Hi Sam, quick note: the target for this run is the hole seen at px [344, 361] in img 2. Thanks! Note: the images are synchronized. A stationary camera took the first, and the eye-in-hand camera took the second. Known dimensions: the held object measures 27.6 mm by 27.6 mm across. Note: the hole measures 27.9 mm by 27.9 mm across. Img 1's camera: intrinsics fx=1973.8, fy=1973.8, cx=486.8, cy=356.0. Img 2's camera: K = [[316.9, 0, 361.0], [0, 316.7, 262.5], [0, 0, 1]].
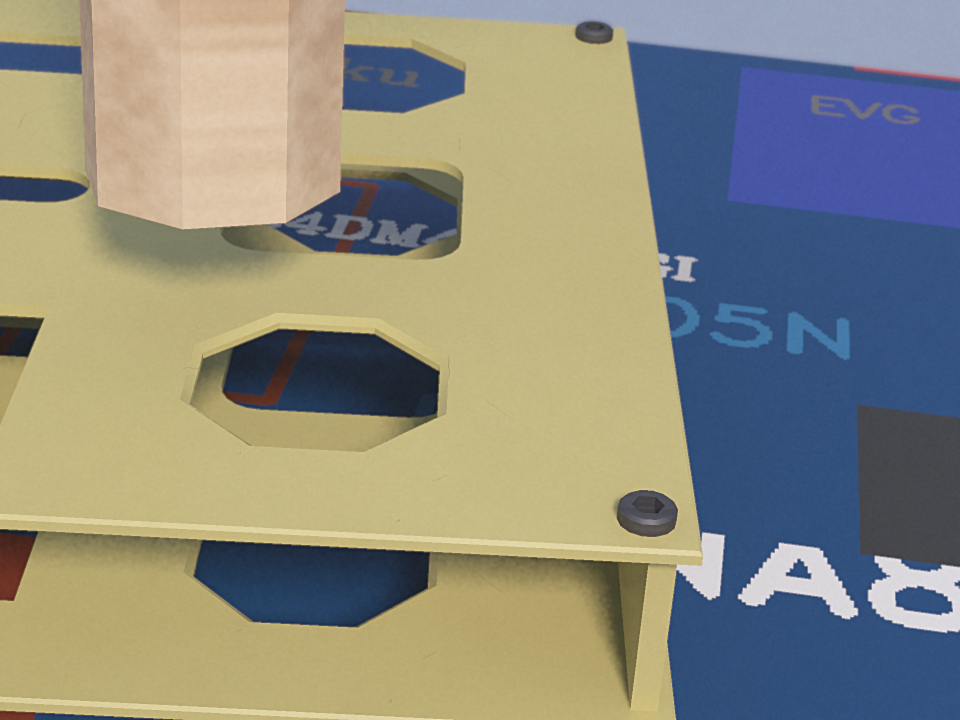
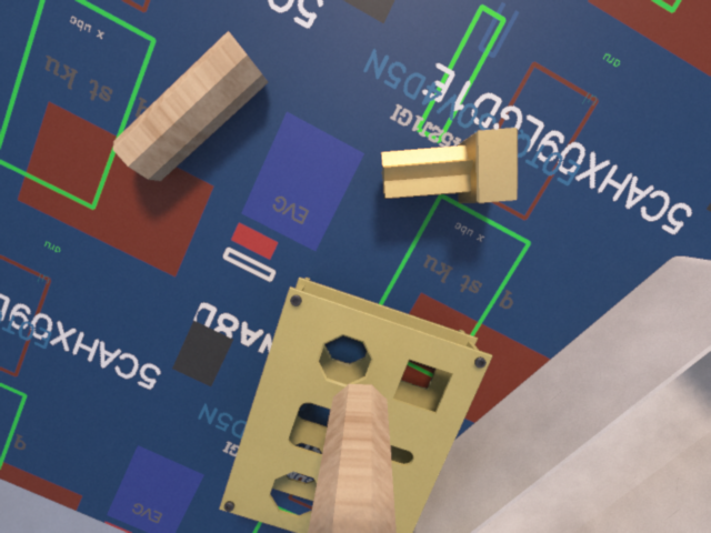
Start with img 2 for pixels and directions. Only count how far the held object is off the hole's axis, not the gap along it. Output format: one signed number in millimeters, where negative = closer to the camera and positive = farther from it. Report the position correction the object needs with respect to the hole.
-15.7
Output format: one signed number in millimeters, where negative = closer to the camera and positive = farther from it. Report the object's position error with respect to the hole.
15.7
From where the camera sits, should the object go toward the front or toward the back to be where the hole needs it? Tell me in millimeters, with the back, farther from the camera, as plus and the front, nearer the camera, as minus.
-15.7 mm
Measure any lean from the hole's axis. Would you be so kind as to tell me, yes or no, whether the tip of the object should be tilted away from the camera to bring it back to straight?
Yes
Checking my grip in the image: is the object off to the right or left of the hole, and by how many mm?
Right, 9.9 mm
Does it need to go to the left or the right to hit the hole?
left
